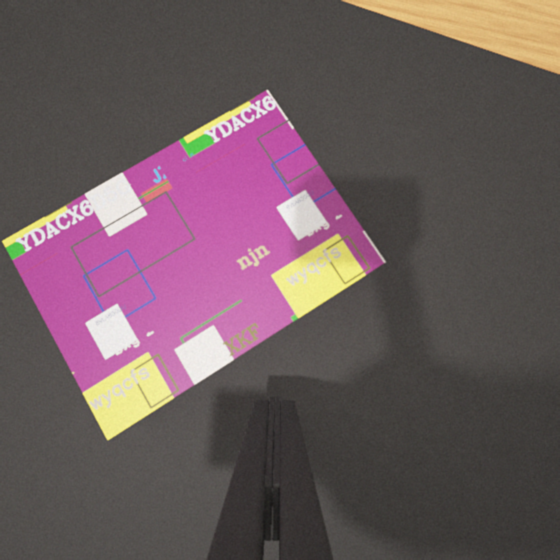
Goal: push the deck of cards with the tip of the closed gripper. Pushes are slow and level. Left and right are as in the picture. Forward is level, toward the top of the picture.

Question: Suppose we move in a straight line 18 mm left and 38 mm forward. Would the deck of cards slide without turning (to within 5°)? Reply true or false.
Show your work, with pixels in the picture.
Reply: The push goes from [274, 418] to [220, 299].
In the picture, it goes mostly up.
The center of mass is at [201, 257].
The push's line passes through the center of mass.
Pushing up, through the center of mass, slides it with almost no turn.
Answer: true
